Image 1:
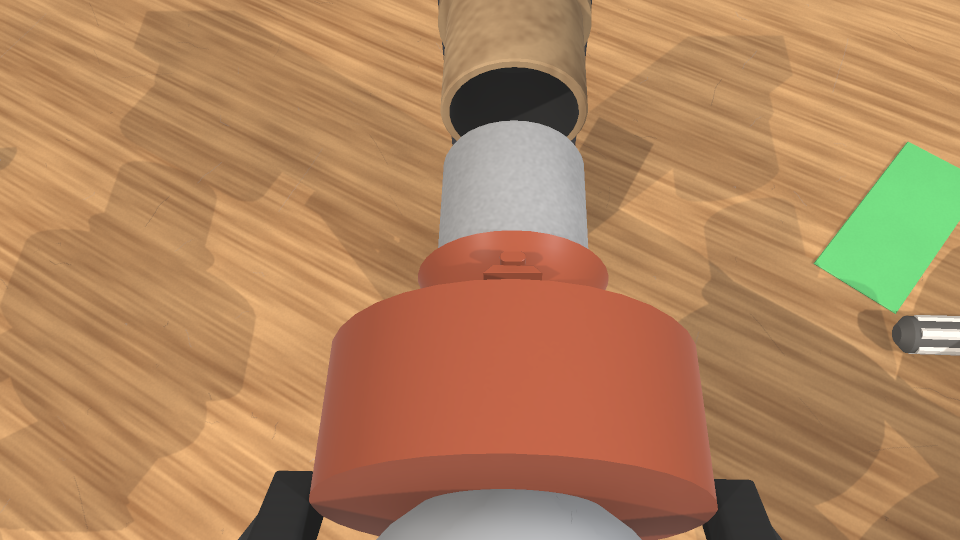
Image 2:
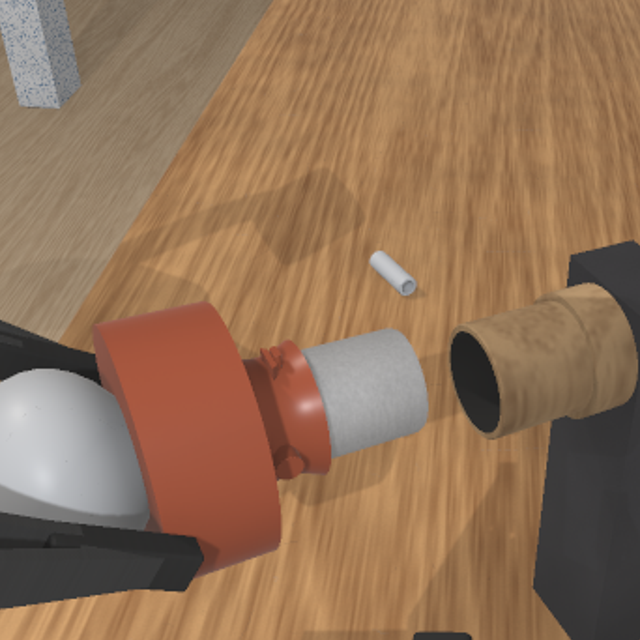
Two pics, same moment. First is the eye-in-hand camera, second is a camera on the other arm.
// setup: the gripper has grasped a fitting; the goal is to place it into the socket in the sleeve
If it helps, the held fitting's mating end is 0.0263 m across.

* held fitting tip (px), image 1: (513,165)
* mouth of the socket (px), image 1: (513,114)
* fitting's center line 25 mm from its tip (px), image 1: (512,280)
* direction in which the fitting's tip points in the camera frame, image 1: [0.03, -0.86, 0.51]
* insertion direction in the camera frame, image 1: [0.03, -0.86, 0.50]
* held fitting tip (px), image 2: (405,379)
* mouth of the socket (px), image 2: (474,382)
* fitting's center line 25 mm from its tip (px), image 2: (306,407)
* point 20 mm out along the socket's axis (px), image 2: (403,403)
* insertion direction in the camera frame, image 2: [0.85, -0.26, 0.45]
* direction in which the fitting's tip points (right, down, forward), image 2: [0.85, -0.25, 0.46]
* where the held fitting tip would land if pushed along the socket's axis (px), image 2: (475,359)
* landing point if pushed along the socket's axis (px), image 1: (514,89)

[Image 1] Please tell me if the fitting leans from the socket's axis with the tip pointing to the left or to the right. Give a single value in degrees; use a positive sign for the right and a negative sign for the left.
0

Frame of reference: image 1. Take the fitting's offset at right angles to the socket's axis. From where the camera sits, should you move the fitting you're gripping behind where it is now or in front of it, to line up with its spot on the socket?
Behind
